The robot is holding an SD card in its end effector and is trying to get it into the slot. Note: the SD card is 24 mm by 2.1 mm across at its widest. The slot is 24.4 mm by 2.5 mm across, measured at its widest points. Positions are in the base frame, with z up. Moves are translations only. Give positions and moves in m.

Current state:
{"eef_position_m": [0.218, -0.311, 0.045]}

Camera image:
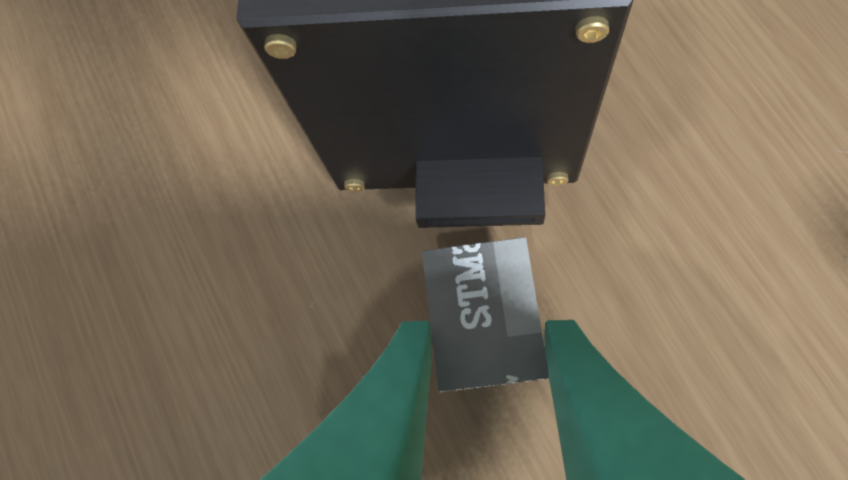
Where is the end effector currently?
[0.218, -0.311, 0.045]
